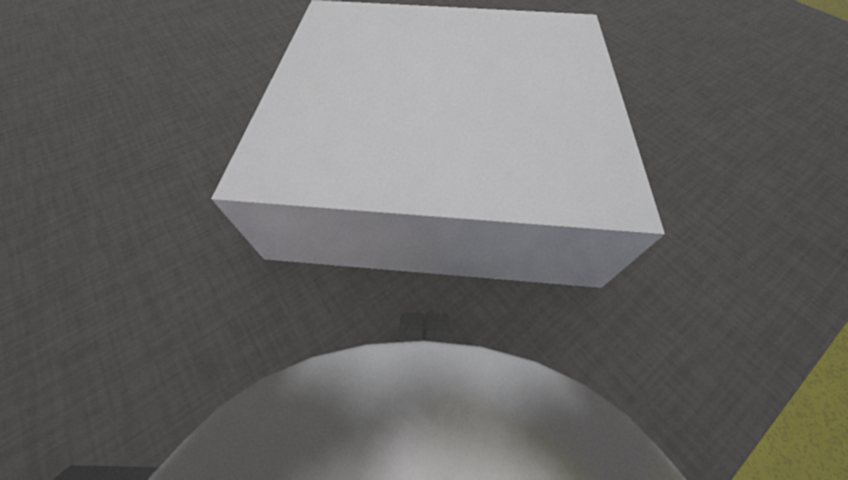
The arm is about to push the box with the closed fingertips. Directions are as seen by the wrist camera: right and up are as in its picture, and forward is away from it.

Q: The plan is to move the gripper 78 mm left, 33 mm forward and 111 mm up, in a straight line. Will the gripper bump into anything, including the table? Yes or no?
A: Yes

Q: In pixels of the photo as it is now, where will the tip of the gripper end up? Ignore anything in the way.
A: (266, 80)
